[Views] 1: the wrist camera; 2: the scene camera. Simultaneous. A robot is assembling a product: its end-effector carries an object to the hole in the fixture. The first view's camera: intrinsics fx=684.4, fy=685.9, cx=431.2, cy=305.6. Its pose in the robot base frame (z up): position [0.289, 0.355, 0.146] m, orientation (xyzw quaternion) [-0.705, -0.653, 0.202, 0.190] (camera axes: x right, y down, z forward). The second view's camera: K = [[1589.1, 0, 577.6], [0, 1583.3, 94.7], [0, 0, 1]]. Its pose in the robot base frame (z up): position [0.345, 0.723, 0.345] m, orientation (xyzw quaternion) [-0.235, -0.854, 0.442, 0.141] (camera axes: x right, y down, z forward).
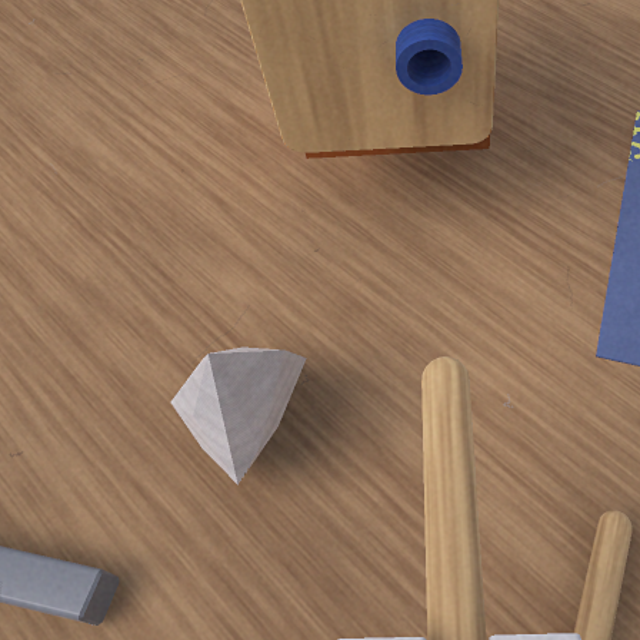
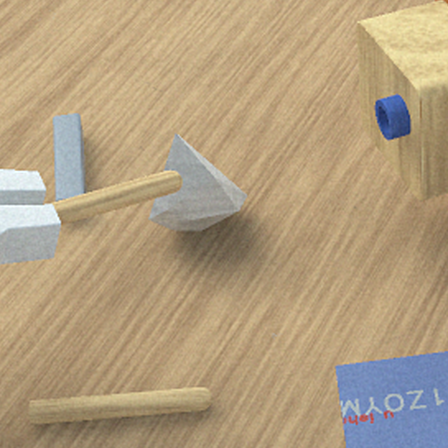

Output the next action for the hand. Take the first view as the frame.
It's lined up and straight, so guide it straight in.

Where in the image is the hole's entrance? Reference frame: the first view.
(429, 68)

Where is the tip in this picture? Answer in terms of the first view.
(444, 359)

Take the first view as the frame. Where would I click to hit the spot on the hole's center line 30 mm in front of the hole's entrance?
(435, 184)

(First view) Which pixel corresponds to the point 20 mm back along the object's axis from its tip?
(450, 497)

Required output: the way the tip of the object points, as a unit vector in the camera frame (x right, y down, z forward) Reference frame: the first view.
[-0.03, -0.84, 0.54]

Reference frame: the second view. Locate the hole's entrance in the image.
(383, 120)

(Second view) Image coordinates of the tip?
(181, 178)

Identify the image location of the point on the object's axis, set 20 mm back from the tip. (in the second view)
(113, 198)

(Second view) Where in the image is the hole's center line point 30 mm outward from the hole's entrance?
(291, 146)

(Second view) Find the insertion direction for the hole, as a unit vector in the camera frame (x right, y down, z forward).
[0.86, -0.26, 0.43]

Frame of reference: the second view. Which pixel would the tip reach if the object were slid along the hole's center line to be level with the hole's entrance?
(383, 119)

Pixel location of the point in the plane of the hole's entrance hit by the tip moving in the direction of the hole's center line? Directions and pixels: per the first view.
(429, 68)
